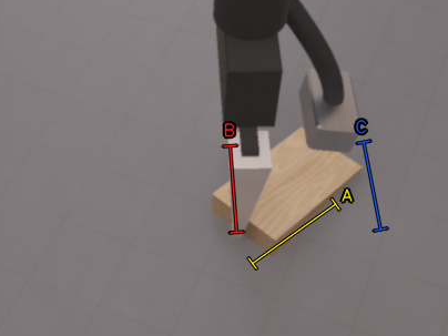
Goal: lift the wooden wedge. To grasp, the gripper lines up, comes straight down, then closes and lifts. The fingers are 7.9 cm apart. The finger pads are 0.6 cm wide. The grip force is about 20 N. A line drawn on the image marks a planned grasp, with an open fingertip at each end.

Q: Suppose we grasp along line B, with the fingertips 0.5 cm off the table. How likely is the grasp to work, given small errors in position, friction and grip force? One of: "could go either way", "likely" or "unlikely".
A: unlikely
